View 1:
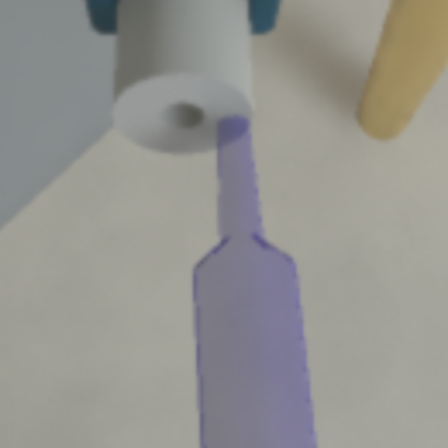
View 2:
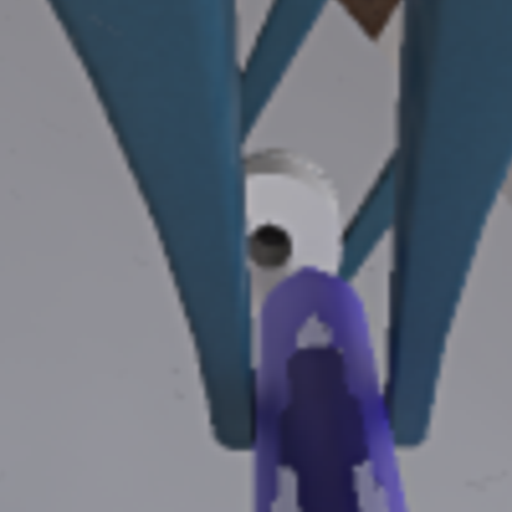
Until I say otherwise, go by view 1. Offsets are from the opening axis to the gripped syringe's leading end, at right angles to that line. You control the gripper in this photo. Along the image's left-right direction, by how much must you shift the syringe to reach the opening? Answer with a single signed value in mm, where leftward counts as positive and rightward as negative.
+5.5 mm

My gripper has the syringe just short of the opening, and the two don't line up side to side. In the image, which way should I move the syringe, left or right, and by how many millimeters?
Left, 5.5 mm

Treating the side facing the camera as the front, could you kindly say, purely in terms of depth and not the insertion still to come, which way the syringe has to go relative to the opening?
Toward the front

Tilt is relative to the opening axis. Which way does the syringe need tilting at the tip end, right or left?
Right

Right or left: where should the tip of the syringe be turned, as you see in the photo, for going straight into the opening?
right

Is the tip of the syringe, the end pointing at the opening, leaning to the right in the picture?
No
